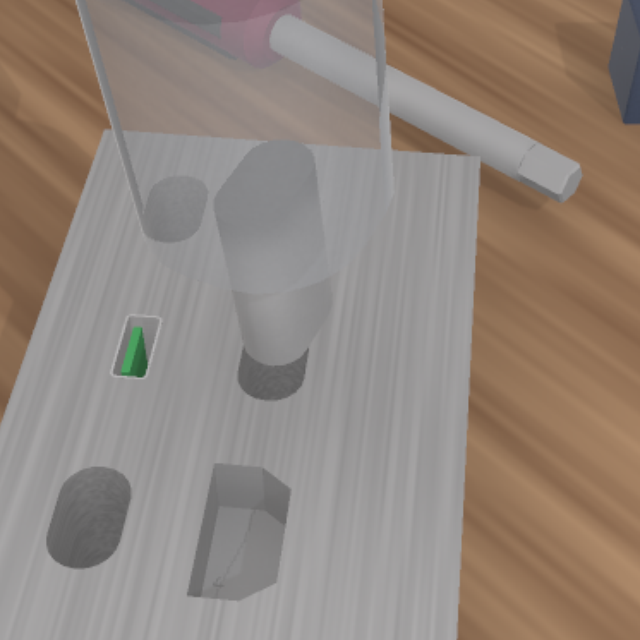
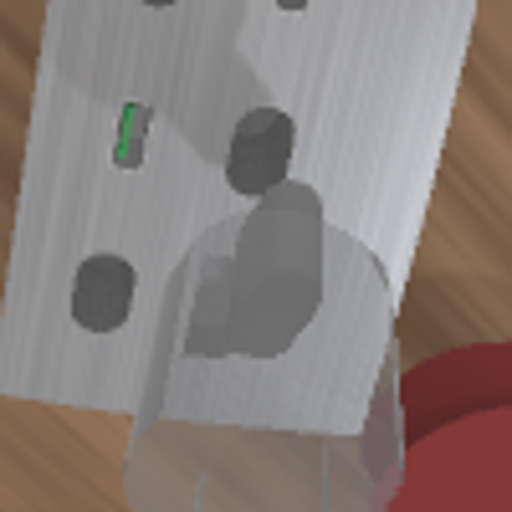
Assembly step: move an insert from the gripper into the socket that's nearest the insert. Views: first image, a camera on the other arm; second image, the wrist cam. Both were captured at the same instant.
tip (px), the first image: (289,325)
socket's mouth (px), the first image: (274,357)
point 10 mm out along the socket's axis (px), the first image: (272,312)
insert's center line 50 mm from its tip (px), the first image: (237,23)
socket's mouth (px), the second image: (260,152)
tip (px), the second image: (279,219)
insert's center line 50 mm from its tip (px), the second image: (266,419)
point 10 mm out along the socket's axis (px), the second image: (264,181)
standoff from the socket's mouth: 13.0 mm
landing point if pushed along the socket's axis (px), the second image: (274,181)
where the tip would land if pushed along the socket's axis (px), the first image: (290,384)
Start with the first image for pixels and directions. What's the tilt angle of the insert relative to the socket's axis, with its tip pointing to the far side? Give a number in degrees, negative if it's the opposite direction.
+1
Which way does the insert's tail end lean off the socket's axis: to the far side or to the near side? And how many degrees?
near side, 1 deg
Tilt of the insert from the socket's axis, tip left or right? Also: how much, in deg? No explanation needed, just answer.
right, 6 deg
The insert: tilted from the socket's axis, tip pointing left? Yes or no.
no
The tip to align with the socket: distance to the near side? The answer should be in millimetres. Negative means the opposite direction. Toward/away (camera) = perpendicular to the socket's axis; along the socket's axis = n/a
-5.5
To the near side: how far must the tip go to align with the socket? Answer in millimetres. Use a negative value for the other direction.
-5.5
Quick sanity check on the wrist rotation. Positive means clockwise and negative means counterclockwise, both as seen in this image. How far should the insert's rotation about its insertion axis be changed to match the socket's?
-20°
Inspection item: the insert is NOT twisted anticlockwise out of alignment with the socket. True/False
True
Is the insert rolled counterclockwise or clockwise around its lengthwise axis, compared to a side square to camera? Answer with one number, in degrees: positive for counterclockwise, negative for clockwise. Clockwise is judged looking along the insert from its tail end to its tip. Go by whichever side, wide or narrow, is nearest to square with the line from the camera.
-35
